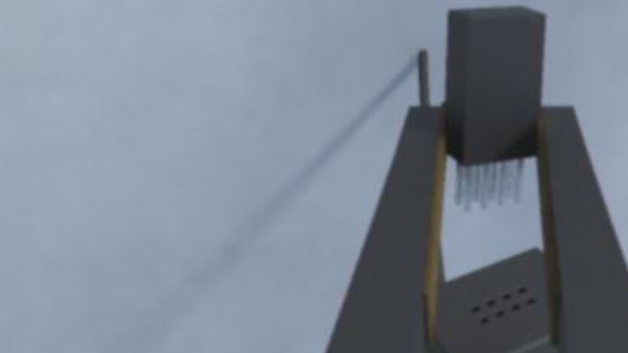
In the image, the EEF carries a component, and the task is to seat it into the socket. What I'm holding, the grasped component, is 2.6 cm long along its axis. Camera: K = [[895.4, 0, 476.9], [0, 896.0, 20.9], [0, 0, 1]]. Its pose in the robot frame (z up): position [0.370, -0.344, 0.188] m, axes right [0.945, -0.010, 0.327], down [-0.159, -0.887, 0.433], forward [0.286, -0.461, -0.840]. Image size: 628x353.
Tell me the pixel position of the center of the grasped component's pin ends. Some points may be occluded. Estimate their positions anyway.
[488, 203]
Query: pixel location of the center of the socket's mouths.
[502, 304]
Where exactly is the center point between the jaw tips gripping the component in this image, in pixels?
[491, 123]
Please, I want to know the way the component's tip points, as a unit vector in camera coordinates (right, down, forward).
[-0.04, 0.98, 0.18]
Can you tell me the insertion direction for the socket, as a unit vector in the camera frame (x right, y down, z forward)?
[0.03, 0.91, 0.42]
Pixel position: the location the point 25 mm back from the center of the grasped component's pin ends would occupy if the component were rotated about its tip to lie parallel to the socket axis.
[484, 34]
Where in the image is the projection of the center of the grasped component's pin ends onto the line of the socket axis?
[500, 198]
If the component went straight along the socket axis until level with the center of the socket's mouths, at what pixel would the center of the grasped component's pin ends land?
[490, 309]
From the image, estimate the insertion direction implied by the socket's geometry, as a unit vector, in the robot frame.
[0.00, -1.00, 0.05]
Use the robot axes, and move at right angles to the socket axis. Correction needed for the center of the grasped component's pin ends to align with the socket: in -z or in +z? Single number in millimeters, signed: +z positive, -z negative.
-0.3
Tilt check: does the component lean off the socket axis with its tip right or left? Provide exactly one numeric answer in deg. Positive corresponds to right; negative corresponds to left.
-4
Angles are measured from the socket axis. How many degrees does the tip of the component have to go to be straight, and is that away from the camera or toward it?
14°, away from the camera
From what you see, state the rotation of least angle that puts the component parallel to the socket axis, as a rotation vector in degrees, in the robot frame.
[12, 0, 8]
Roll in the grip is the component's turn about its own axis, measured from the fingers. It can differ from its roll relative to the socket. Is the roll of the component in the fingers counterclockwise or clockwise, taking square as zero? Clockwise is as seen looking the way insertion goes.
Counterclockwise
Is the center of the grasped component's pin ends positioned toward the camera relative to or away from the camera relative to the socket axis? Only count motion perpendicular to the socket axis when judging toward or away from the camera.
Toward
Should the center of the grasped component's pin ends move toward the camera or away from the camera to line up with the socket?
Away
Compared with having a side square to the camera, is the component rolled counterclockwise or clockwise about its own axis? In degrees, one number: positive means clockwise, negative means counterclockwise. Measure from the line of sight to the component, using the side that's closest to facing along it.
-29
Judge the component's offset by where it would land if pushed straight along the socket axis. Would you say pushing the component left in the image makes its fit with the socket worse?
Yes
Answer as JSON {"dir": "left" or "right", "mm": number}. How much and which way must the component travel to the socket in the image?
{"dir": "right", "mm": 1.7}
